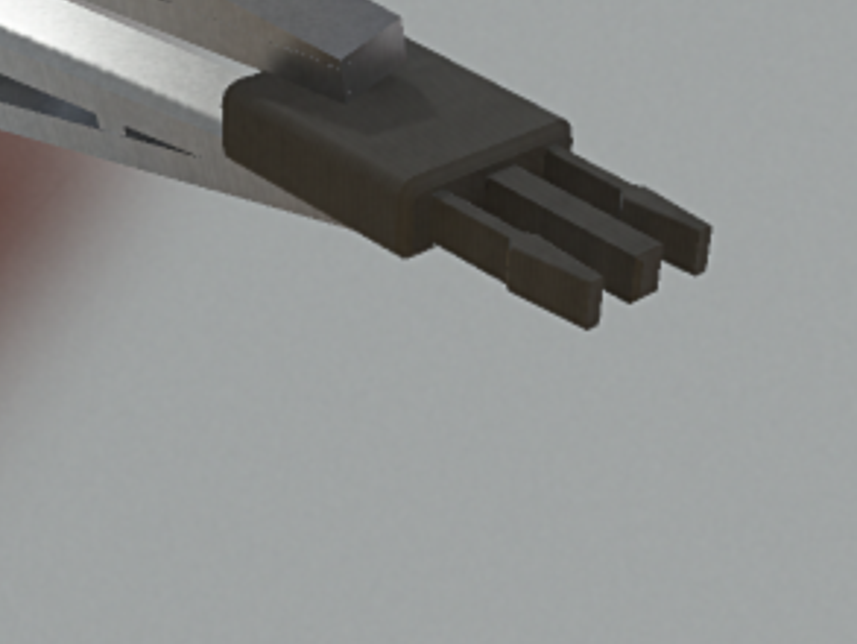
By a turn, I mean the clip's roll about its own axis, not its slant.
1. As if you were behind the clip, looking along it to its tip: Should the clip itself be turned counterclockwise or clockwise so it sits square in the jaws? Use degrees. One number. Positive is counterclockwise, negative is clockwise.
-10.1

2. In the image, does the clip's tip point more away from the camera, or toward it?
Toward

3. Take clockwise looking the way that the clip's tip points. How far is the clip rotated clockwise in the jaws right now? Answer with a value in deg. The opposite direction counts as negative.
-10.1
